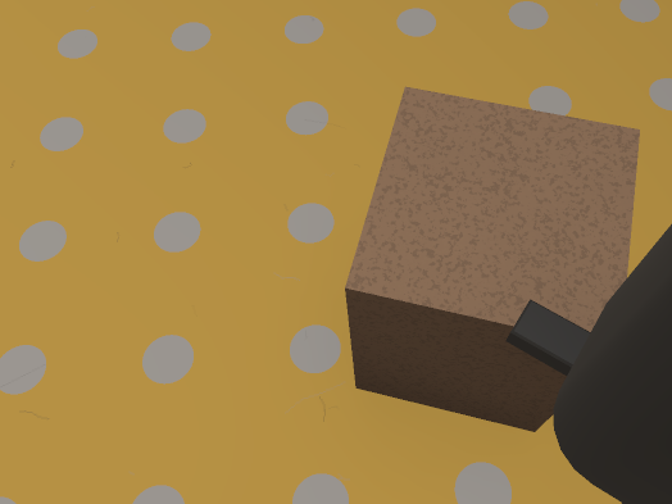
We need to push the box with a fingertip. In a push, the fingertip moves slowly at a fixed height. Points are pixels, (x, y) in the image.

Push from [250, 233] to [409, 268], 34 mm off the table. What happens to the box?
It slides along with almost no turn.
